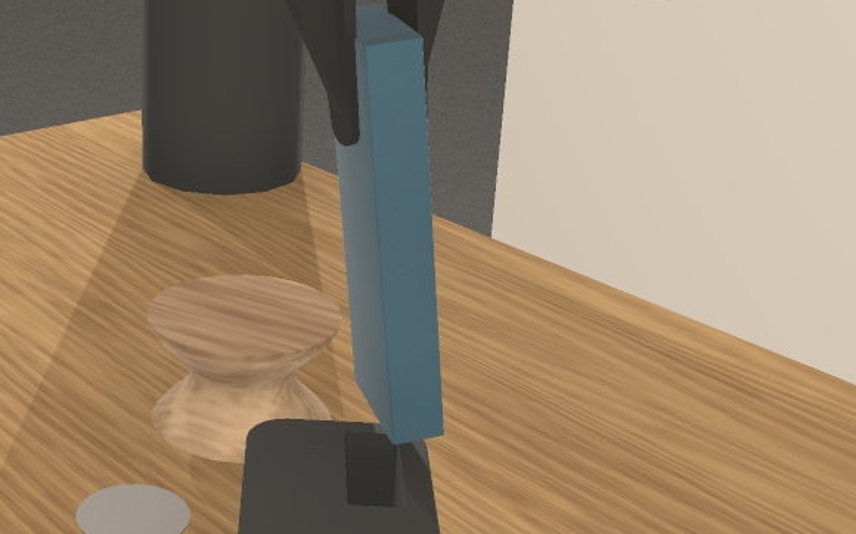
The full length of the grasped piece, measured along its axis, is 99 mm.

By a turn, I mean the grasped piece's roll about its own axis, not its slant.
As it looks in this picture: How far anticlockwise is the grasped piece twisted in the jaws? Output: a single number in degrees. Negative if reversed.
-13.2
